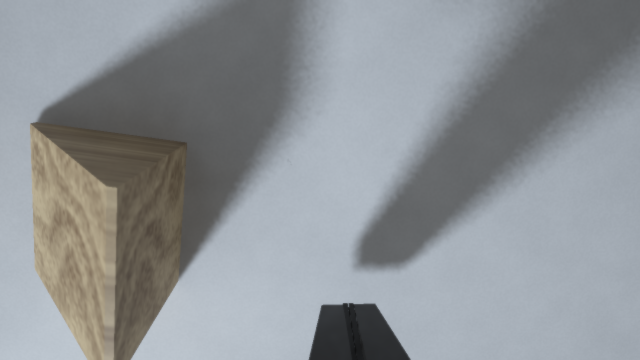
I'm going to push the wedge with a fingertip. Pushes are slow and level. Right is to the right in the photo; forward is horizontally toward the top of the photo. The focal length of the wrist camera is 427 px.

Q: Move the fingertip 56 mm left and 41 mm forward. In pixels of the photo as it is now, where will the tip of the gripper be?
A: [148, 186]

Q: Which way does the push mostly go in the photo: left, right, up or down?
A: left

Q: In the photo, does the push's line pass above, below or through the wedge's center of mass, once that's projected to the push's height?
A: Above it

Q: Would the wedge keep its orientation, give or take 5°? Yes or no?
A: No

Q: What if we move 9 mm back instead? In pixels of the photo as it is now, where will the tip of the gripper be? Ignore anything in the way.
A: [347, 340]
